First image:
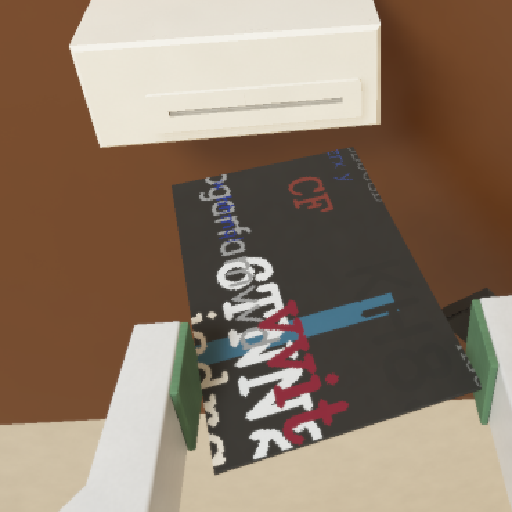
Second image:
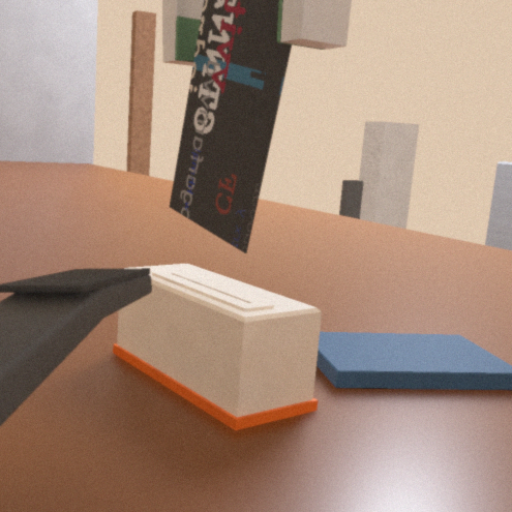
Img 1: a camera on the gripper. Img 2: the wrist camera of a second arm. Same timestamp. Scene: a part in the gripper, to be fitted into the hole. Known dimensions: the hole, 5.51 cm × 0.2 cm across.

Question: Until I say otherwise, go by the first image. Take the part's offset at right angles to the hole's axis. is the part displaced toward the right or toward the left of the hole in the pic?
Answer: toward the right
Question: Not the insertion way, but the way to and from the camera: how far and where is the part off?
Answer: 5 mm too far from the camera
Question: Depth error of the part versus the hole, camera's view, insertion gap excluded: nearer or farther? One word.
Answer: farther
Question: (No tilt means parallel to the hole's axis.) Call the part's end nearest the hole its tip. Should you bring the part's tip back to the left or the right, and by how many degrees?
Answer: The right, 11°
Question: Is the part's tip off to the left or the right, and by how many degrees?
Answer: The left, 11°
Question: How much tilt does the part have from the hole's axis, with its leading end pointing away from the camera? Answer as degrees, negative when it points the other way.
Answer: 2
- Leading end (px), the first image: [265, 166]
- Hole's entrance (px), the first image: [256, 107]
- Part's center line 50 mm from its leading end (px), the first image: [308, 291]
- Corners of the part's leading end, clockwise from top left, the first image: [176, 183], [348, 147], [348, 149], [176, 186]
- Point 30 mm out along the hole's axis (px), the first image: [256, 166]
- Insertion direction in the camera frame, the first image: [-0.12, -0.58, 0.80]
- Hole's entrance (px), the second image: [208, 287]
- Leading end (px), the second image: [204, 228]
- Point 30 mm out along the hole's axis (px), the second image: [212, 213]
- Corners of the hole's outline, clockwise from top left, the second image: [170, 273], [174, 273], [251, 302], [247, 302]
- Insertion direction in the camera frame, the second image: [-0.06, 0.98, 0.21]
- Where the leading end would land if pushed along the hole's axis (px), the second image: [201, 289]
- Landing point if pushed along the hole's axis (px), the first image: [264, 119]
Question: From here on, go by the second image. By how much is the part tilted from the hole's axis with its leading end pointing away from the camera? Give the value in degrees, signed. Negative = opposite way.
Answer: 9
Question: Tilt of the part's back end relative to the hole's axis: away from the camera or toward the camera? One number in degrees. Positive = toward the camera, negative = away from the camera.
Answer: 9
